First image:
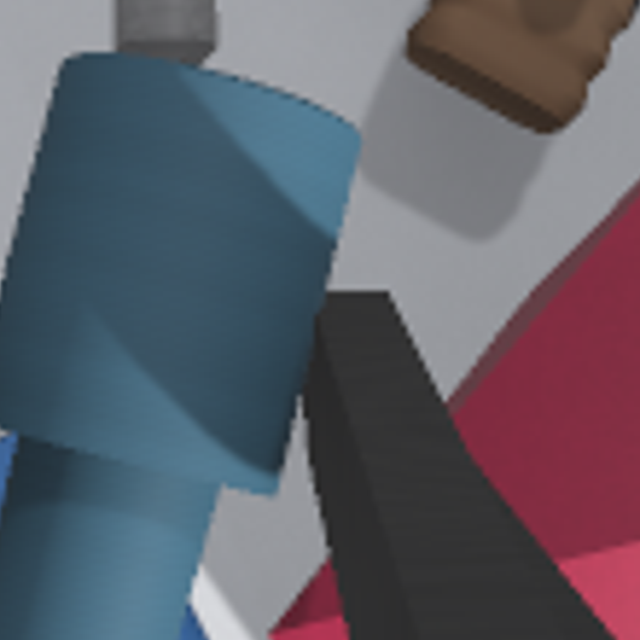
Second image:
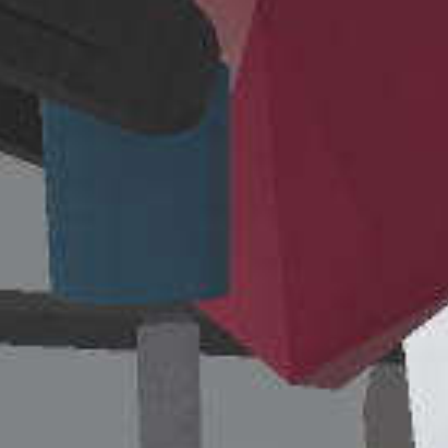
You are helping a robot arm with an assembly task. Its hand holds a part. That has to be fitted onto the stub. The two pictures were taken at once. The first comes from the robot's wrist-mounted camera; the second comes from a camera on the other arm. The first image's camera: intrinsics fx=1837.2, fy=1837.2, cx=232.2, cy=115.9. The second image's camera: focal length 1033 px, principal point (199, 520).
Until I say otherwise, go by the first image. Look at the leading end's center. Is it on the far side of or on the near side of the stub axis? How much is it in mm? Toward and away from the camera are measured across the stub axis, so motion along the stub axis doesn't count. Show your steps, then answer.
The first image: leading end at (212, 100), stub at (166, 67)
The second image: leading end at (140, 295), stub at (167, 316)
Let g be the gap along the axis, d the offset away from the first image's camera, and s the offset to the right in the first image
s ≈ 2.6 mm
In the first image it looks 1.9 mm out along the axis: 0.98 g + 0.2 d = 1.9
In the second image it looks -2.6 mm across the axis (right is positive): 1.0 d - 0.03 s = -2.6
Solving: g = 2.5 mm, d = -2.5 mm
So: near side, 2.5 mm
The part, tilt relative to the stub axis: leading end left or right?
right
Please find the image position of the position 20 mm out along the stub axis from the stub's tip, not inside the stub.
(173, 411)
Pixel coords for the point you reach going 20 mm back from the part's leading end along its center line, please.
(123, 444)
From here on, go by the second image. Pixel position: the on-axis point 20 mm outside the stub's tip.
(163, 106)
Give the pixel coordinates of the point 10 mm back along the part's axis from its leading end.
(138, 189)
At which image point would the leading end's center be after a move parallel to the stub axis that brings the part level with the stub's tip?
(141, 320)
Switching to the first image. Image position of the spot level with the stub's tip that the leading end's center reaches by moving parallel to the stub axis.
(210, 58)
